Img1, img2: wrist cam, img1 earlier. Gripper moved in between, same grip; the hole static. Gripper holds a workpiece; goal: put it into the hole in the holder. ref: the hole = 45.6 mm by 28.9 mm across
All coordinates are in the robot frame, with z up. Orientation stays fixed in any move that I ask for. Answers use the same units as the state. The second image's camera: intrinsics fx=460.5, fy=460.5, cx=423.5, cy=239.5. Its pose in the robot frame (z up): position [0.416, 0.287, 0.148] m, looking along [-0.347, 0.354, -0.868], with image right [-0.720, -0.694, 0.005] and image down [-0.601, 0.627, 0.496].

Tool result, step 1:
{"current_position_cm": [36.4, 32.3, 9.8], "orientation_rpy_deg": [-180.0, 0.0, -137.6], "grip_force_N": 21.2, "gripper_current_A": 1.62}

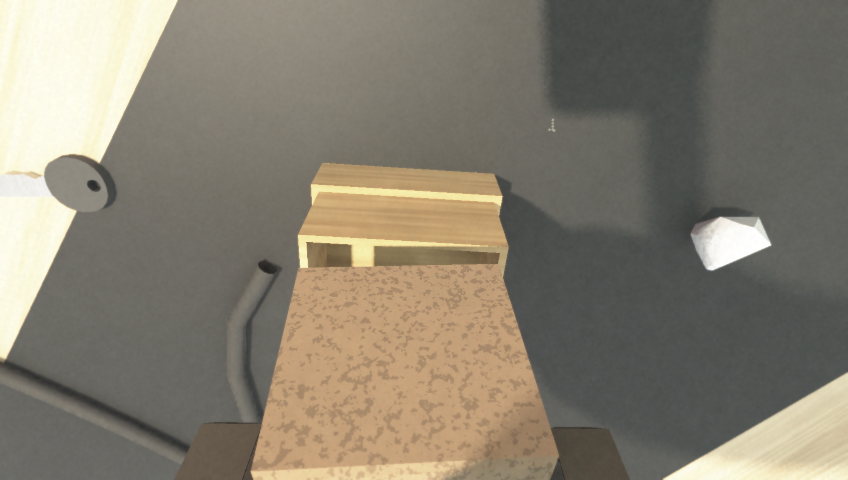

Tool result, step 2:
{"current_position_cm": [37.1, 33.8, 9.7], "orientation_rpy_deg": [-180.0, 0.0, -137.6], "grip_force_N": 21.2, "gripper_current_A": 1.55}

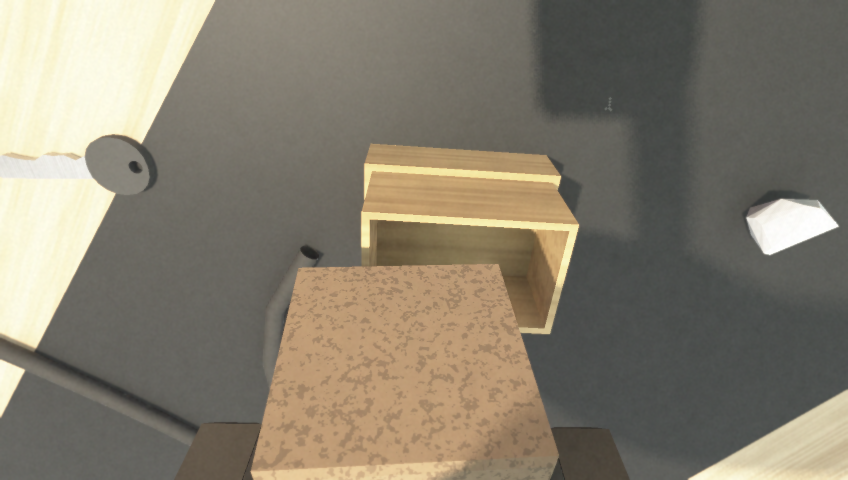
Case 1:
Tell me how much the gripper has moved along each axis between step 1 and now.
[0.7, 1.5, -0.1]
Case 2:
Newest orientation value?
[-180.0, 0.0, -137.6]
